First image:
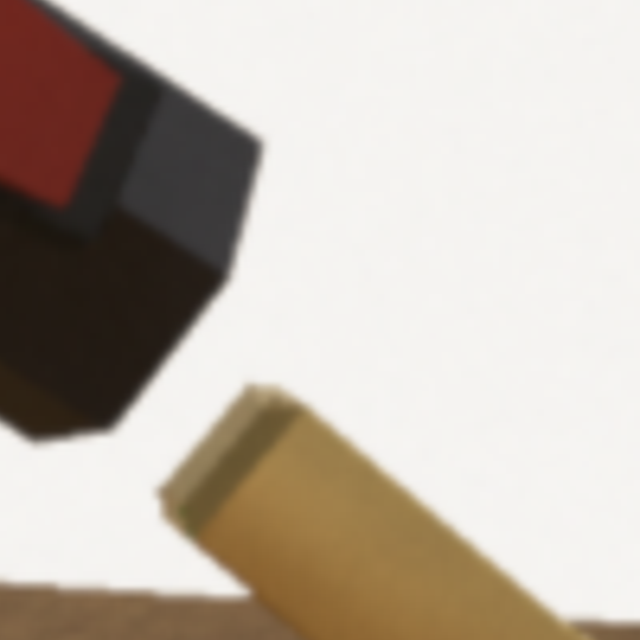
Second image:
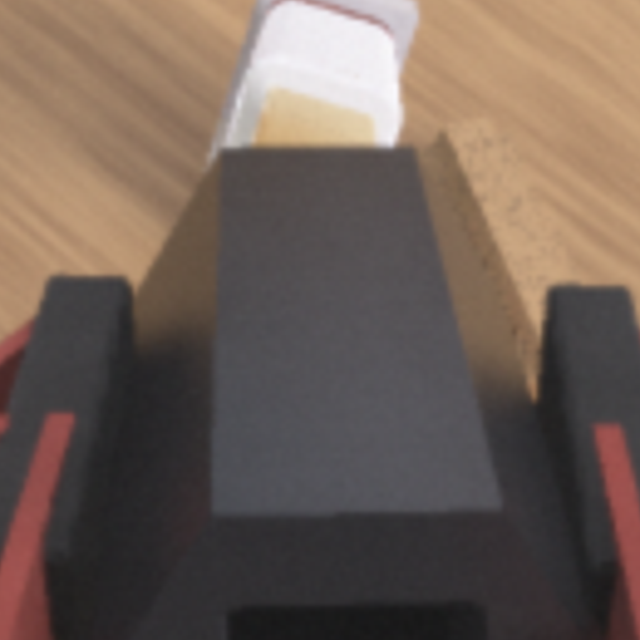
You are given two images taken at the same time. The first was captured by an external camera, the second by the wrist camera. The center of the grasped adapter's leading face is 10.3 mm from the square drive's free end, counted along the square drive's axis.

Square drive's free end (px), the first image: x=212, y=444
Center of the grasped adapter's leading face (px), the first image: x=152, y=297
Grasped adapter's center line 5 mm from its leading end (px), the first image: x=94, y=259
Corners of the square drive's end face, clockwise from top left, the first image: x=247, y=378, x=275, y=397, x=177, y=512, x=151, y=491
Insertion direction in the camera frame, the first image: [0.77, 0.64, 0.05]
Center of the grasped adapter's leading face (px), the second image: x=316, y=293
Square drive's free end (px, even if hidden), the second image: x=285, y=307
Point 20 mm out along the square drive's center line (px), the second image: x=273, y=397
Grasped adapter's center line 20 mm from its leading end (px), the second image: x=329, y=431
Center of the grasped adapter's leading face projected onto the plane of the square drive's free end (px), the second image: x=320, y=254
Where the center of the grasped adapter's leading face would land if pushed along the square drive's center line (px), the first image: x=263, y=390
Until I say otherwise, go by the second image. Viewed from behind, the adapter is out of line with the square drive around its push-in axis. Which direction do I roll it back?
Clockwise
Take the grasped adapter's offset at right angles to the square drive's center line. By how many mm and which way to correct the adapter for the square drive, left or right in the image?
2.3 mm left
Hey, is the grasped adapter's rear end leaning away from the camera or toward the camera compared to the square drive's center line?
Away
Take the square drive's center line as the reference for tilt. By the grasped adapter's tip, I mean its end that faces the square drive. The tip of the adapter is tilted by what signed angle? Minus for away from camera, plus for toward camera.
+8°
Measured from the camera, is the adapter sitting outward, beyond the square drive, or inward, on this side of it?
Inward
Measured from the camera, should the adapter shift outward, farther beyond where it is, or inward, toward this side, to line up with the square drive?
Outward
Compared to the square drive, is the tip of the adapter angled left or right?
Left.
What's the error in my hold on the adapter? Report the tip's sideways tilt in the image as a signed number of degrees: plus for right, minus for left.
-5°
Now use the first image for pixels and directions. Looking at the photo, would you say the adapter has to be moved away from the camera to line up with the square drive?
Yes
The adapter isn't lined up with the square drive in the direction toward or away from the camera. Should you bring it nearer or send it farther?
Farther
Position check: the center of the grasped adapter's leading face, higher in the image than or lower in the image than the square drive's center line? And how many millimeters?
5.2 mm higher
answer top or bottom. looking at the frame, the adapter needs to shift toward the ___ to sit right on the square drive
bottom
